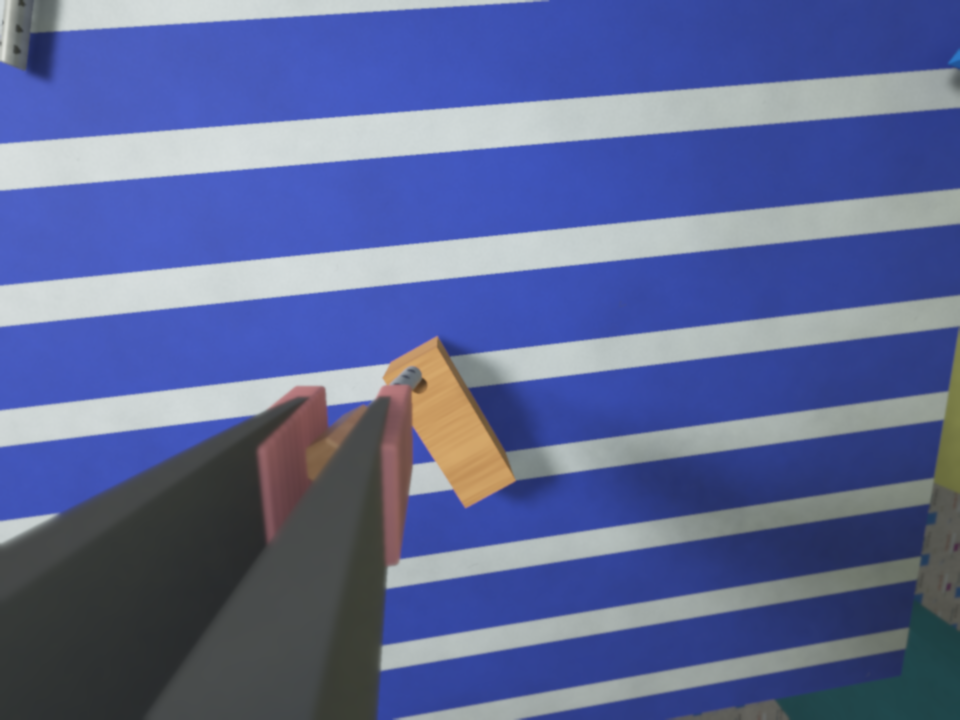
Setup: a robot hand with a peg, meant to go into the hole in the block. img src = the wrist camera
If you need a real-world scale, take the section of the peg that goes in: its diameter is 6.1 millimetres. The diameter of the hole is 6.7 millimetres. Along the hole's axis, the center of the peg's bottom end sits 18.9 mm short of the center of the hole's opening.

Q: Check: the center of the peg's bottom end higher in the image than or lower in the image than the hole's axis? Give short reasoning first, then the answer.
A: Leading end at (413, 374), hole at (418, 385)
Gap along the axis ≈ 18.9 mm
Pushed straight in, it lands at (416, 361)
Its miss has a component of 23.5 px up in the image
Scale that way ≈ 2.63 px/mm
Offset = 23.5 / 2.63 = 8.9 mm
=> Higher
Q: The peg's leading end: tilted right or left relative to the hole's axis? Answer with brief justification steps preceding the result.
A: Leading end at (413, 374)
10 mm back along its center line: (404, 384)
If it were straight, that would be at (410, 383)
The difference has a component of 6.5 px left
At about 3.41 px/mm, that's 6.5 / 3.41 = 1.9 mm
Its tail end leans asin(1.9 / 10) = 11° that way, so its leading end points right
=> Right
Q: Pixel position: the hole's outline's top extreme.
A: (418, 376)
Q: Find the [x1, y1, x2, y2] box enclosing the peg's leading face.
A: [403, 365, 422, 383]
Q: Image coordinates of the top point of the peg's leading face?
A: (412, 365)
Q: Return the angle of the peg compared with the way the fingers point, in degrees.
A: 11
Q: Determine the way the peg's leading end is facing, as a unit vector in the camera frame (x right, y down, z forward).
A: [0.10, -0.24, 0.97]
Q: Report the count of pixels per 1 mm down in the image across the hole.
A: 2.6
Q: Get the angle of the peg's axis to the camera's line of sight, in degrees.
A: 22
